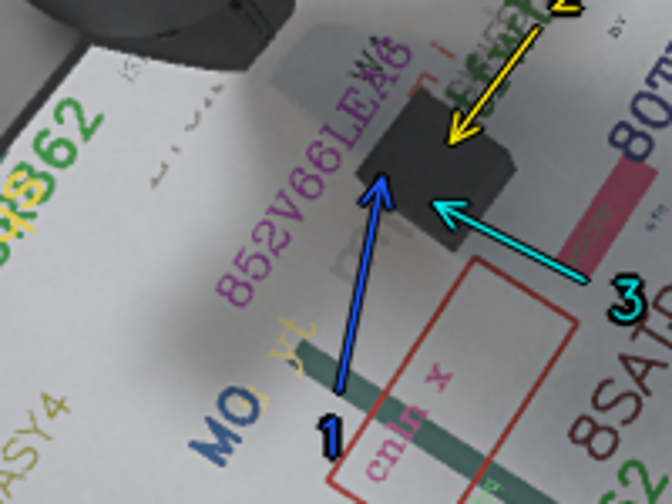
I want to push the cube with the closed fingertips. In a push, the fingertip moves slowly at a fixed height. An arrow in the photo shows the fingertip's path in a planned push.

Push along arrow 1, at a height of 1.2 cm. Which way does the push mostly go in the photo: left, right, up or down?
up

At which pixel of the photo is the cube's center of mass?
(437, 171)

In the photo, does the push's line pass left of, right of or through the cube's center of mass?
Left of it

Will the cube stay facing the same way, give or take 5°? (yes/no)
no
